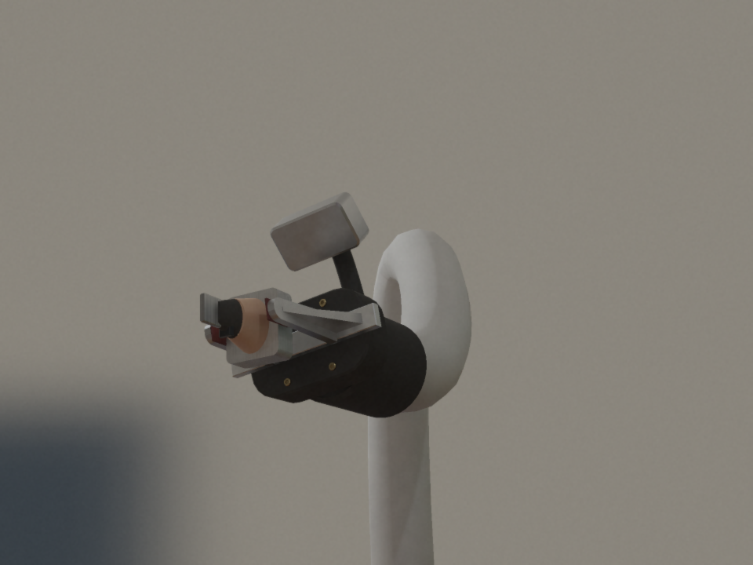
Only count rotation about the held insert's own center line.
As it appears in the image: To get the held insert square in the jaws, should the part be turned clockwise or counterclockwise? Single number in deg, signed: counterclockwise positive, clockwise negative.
7.0

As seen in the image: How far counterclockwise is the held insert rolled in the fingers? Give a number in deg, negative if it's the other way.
-7.0

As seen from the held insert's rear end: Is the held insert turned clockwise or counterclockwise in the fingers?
counterclockwise
